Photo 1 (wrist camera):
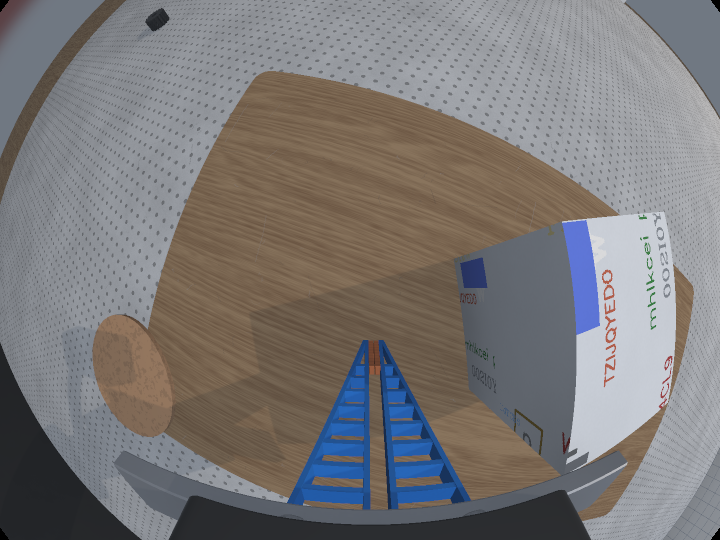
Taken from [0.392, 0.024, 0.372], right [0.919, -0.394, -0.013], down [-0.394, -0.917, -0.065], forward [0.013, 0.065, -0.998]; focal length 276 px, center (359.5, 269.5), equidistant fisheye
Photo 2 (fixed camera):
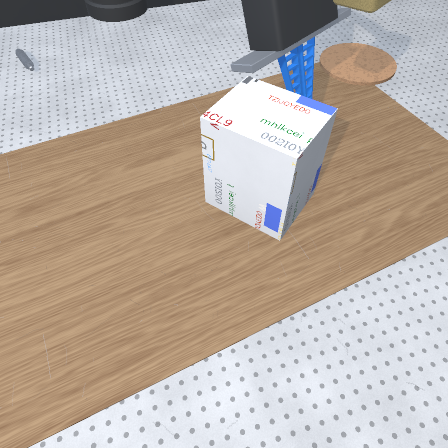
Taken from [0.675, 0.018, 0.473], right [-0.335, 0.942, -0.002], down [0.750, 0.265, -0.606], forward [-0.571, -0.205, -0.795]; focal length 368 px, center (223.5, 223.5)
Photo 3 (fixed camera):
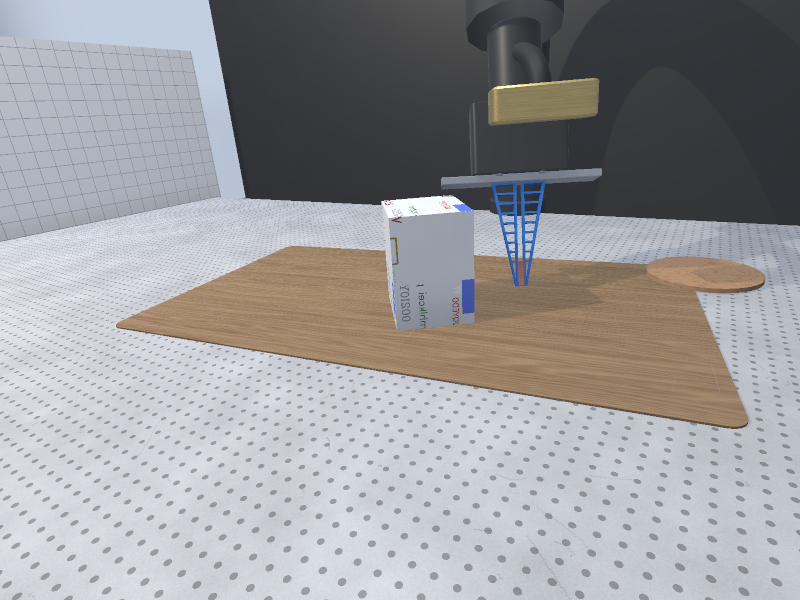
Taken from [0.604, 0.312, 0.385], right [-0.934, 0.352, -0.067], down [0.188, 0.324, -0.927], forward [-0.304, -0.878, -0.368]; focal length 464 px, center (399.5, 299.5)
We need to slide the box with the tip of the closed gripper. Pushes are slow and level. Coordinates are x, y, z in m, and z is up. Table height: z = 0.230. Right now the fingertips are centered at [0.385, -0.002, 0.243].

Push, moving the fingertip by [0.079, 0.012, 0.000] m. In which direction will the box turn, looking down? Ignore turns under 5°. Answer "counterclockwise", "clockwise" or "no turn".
clockwise
